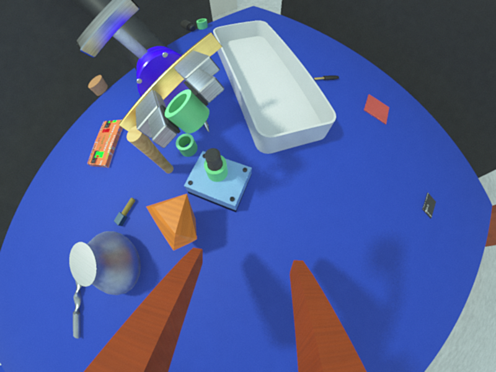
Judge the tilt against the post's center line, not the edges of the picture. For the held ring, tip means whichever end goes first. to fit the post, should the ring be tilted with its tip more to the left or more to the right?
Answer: left
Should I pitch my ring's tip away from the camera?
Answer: Yes.
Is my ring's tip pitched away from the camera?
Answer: No.
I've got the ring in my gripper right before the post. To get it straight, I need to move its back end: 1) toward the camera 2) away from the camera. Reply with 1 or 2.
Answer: 1
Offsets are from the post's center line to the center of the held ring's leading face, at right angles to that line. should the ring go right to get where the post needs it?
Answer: yes
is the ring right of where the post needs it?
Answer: no
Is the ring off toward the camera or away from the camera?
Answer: toward the camera
